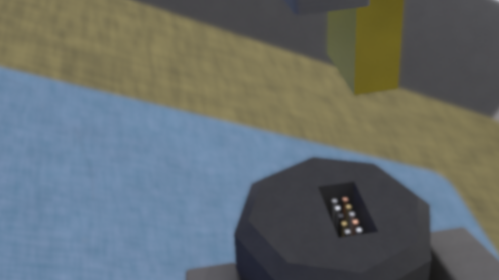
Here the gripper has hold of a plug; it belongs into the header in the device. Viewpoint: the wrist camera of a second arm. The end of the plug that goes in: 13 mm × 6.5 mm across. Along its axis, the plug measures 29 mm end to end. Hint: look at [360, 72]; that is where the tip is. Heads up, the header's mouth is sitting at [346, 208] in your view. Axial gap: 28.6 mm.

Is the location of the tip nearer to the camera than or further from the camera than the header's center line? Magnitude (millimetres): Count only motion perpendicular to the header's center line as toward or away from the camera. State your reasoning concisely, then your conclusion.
Tip at [360, 72], header at [346, 208]
Gap along the axis ≈ 28.6 mm
Pushed straight in, it lands at [352, 218]
Its miss has a component of 9.9 px nearer to the camera
Scale that way ≈ 3.94 px/mm
Offset = 9.9 / 3.94 = 2.5 mm
Final answer: nearer, 2.5 mm

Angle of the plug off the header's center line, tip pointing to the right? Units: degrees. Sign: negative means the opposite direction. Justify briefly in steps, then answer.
Tip at [360, 72]
10 mm back along its center line: [362, 10]
If it were straight, that would be at [364, 10]
The difference has a component of 1.2 px to the left
At about 7.15 px/mm, that's 1.2 / 7.15 = 0.2 mm
Its rear end leans asin(0.2 / 10) = 1° that way, so its tip points to the right
Final answer: 1

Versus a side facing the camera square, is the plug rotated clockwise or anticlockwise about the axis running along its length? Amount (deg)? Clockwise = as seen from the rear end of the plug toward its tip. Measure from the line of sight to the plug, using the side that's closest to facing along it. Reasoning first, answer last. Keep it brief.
Across its tip, its midline runs from [339, 75] to [381, 69]
Square to the camera, that would run from [338, 71] to [382, 72]
So it's rolled about 20° anticlockwise
Final answer: anticlockwise, 20 deg

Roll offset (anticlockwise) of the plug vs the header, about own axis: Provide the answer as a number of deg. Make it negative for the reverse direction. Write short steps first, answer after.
Across its tip, its midline runs from [339, 75] to [381, 69]
Matched to the header, that would run from [339, 74] to [381, 69]
So it's rolled about 1° anticlockwise
Final answer: 1

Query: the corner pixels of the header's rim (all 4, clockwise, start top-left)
[317, 186], [354, 181], [378, 231], [338, 238]

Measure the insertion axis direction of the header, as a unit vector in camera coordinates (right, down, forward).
[0.02, 0.88, 0.48]

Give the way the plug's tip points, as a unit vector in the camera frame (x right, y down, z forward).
[0.04, 0.88, 0.48]

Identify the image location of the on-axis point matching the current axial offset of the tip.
[353, 63]
